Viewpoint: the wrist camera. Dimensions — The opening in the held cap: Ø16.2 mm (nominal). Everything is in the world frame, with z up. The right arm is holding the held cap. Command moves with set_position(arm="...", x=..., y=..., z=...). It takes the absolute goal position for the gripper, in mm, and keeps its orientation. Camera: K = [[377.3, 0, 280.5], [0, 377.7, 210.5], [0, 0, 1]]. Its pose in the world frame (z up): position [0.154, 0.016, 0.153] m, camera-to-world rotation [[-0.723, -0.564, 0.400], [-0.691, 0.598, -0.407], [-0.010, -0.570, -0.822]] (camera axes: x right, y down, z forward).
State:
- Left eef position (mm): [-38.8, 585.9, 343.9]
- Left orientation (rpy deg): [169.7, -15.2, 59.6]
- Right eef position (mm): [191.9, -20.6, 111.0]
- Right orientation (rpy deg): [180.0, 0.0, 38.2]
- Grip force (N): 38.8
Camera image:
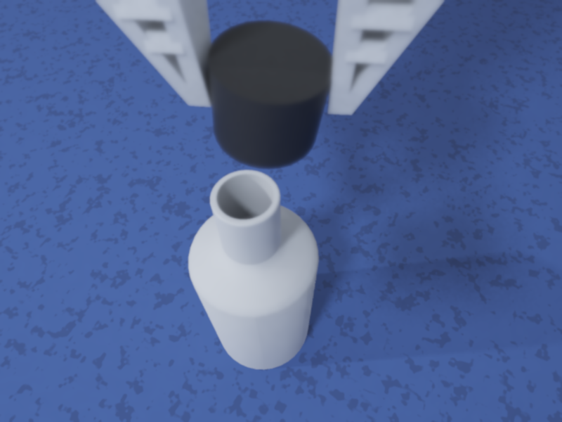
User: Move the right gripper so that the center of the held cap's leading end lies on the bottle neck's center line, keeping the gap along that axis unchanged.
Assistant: set_position(arm="right", x=194.5, y=-15.6, z=111.0)

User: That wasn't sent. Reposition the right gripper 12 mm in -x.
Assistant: set_position(arm="right", x=179.9, y=-20.6, z=111.0)
